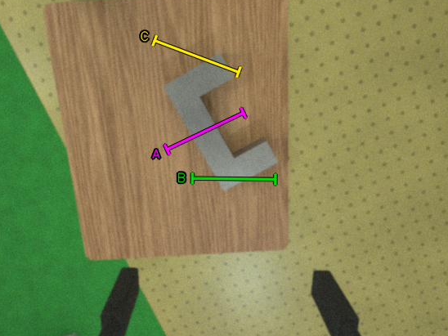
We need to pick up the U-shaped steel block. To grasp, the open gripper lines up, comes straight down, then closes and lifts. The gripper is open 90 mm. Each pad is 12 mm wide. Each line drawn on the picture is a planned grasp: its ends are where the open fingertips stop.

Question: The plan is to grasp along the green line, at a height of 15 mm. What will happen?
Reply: It slips out as the fingers close.
